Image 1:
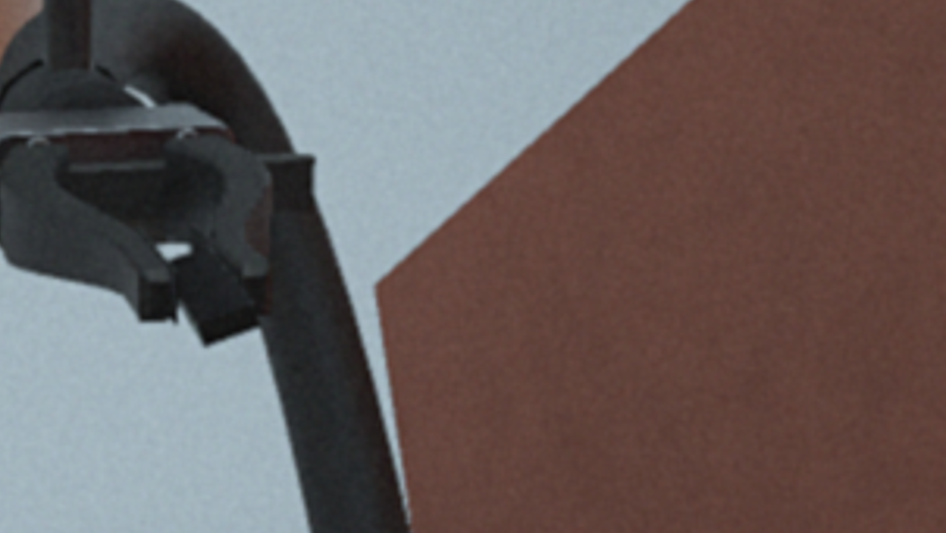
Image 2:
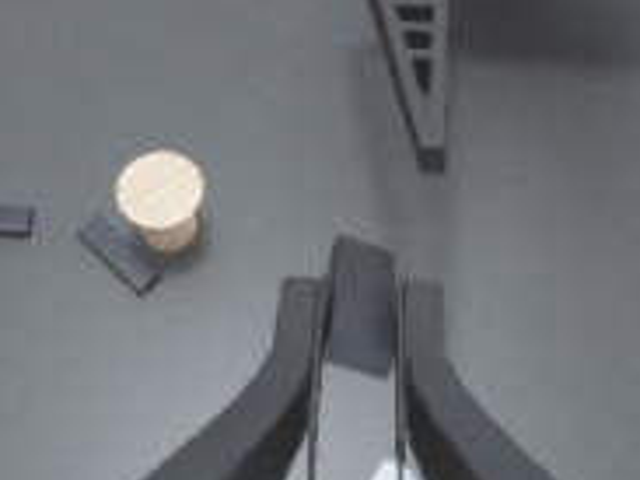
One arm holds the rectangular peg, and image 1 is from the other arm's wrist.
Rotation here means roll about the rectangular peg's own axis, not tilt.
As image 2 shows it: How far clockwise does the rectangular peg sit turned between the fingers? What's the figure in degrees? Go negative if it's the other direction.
18
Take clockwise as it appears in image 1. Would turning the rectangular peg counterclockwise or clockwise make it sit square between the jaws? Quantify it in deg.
18° clockwise
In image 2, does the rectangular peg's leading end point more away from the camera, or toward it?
Away
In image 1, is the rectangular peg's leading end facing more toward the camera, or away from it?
Toward
